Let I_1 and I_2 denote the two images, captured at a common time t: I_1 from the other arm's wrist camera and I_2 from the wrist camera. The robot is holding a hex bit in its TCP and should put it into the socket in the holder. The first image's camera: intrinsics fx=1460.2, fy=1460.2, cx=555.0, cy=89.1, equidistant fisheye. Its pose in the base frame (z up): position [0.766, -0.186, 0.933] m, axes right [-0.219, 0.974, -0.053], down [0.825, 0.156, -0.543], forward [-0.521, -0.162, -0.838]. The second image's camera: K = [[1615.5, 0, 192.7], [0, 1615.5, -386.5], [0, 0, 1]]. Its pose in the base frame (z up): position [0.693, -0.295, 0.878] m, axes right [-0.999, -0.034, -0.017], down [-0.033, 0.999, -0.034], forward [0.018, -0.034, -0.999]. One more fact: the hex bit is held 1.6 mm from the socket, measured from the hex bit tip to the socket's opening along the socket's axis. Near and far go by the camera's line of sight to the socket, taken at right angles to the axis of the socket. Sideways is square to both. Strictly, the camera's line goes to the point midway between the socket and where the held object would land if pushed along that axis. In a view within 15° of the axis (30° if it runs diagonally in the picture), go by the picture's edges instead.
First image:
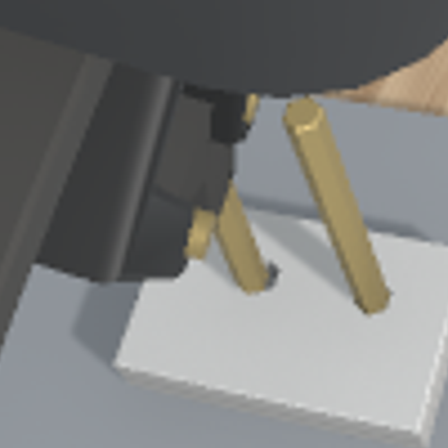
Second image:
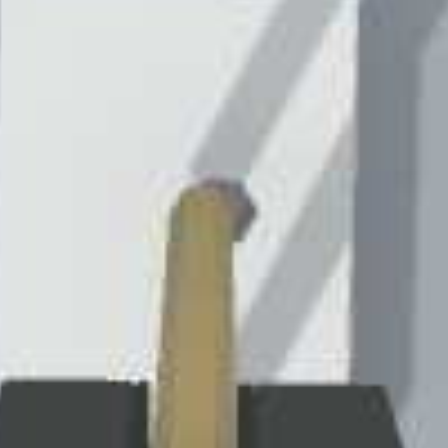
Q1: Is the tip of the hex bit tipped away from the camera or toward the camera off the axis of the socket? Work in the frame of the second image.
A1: toward
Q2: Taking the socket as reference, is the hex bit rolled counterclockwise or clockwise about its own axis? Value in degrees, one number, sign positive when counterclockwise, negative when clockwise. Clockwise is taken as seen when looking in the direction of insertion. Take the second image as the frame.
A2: 1
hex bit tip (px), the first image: (252, 280)
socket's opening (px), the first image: (261, 275)
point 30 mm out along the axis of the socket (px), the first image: (206, 169)
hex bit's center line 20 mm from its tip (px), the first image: (225, 214)
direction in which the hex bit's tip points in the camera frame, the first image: [-0.01, 0.53, 0.85]
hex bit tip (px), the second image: (201, 212)
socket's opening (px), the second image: (222, 211)
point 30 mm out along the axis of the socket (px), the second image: (223, 385)
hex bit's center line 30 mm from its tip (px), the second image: (194, 423)
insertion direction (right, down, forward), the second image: [0.02, 0.03, 1.00]
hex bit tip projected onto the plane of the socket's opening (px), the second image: (201, 205)
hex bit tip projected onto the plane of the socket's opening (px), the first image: (255, 285)
